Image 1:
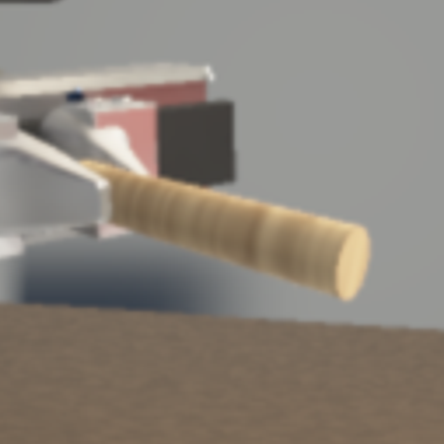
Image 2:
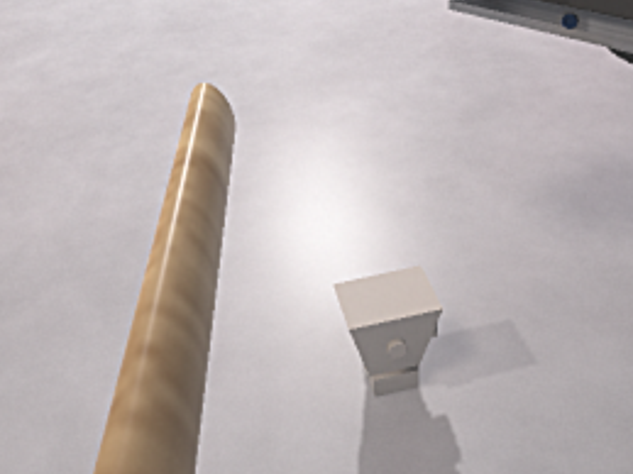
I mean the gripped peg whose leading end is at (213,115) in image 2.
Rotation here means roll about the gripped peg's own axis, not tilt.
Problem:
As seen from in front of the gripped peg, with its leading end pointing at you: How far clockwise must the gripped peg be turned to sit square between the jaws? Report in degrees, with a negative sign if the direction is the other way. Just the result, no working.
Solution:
-18
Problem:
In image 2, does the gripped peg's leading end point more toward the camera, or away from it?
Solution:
away
